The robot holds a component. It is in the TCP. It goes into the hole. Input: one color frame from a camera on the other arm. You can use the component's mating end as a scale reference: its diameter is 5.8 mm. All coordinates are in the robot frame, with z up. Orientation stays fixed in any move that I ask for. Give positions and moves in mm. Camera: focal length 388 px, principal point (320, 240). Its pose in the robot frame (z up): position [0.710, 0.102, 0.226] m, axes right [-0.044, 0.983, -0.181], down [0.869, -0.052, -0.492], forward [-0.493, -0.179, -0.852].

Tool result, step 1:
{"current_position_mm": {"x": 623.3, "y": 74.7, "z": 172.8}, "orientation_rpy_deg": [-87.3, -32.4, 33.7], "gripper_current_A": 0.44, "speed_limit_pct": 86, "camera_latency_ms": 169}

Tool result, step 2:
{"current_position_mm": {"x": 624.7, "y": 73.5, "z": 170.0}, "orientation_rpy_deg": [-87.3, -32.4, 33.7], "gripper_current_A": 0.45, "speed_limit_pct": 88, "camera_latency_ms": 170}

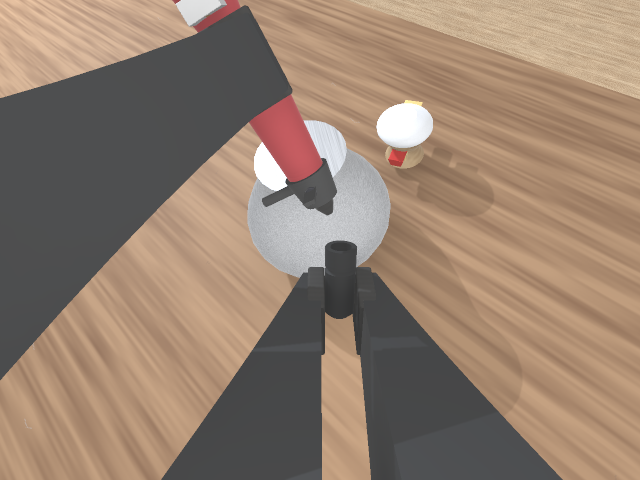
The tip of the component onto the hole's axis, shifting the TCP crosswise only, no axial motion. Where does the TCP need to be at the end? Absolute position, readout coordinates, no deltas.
{"x": 625.1, "y": 77.3, "z": 169.7}
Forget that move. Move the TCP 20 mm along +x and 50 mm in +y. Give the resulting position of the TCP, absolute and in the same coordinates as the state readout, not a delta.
{"x": 644.7, "y": 123.5, "z": 170.0}
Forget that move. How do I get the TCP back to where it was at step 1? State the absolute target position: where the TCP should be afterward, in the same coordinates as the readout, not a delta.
{"x": 623.3, "y": 74.7, "z": 172.8}
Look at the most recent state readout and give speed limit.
88%
